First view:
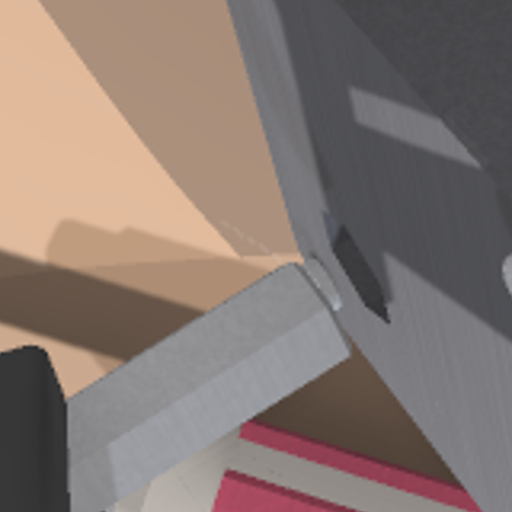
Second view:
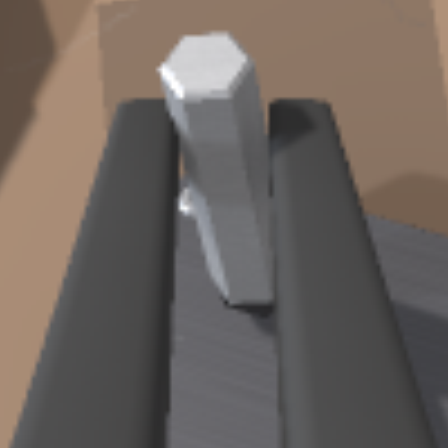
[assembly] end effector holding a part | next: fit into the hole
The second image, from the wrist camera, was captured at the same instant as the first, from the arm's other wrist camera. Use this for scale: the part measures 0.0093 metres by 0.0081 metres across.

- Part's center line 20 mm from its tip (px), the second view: (229, 172)
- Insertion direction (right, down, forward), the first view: [0.87, -0.48, 0.08]

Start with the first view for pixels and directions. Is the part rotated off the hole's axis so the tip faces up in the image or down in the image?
Up

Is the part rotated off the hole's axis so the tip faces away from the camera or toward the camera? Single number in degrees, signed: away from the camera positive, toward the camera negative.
-1
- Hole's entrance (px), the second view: (258, 280)
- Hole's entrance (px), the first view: (355, 267)

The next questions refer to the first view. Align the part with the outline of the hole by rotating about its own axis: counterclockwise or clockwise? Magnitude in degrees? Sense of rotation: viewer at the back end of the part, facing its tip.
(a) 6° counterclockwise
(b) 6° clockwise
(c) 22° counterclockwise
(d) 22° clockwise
d

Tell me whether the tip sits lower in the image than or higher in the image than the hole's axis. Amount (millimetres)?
1 mm lower

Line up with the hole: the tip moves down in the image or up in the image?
Up
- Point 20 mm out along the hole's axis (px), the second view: (245, 179)
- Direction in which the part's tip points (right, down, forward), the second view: [0.13, 0.68, 0.72]
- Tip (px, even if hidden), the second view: (251, 274)

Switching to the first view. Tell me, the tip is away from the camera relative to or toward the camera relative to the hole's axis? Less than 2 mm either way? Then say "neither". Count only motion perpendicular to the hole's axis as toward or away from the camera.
neither
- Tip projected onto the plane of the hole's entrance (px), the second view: (253, 292)
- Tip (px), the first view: (321, 305)
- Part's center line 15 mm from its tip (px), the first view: (150, 412)
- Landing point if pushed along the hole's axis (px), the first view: (366, 280)
